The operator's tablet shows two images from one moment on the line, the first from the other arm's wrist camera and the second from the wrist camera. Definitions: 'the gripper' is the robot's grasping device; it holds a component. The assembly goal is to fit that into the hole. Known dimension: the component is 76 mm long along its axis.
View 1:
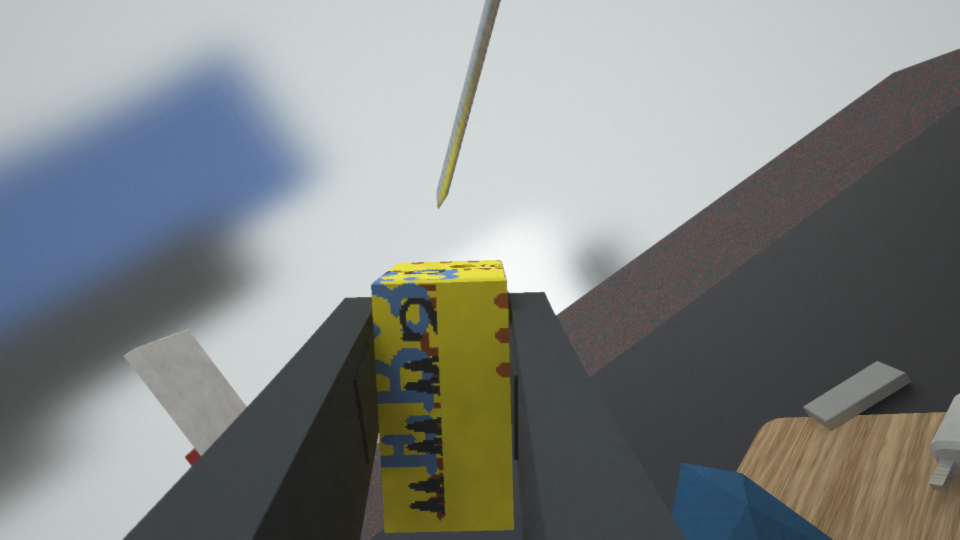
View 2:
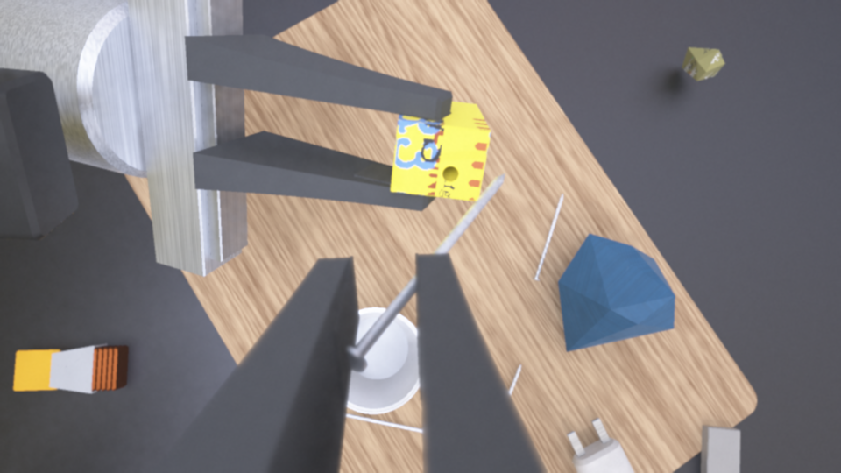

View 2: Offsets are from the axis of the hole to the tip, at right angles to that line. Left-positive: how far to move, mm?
15.7 mm

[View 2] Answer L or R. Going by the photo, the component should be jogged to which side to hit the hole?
L

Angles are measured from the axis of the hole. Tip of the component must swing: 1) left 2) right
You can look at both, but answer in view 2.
1

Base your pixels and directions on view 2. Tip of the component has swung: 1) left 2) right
2
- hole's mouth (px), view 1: (462, 266)
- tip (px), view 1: (438, 208)
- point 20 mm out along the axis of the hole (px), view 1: (458, 167)
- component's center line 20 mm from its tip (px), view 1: (459, 127)
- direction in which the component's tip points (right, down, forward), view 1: [-0.26, 0.78, 0.57]
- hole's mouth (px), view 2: (450, 174)
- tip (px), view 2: (504, 174)
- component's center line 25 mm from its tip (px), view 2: (467, 219)
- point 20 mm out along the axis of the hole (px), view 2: (454, 195)
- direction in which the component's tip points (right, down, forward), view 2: [0.51, -0.56, 0.65]
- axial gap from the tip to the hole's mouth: 11.7 mm
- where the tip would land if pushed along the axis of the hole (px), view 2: (498, 162)
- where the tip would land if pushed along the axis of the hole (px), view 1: (440, 259)
